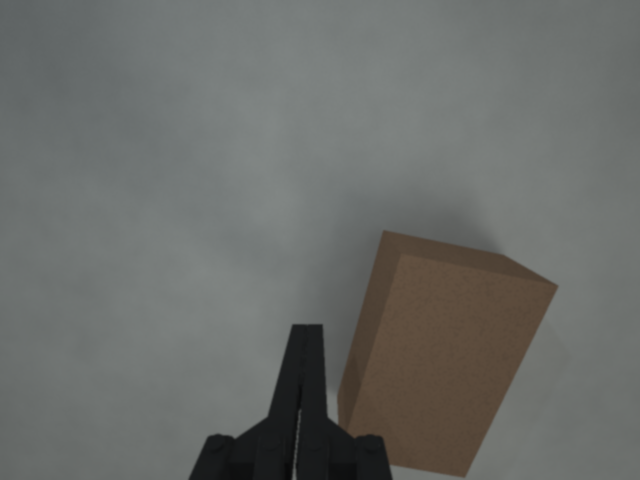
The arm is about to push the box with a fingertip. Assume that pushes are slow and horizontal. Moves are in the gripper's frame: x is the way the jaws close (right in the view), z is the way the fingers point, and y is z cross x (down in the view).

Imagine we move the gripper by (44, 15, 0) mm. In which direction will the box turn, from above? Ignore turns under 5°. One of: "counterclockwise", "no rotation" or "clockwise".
no rotation

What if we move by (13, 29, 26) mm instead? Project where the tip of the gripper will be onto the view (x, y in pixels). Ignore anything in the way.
(334, 349)

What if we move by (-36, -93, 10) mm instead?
(217, 129)
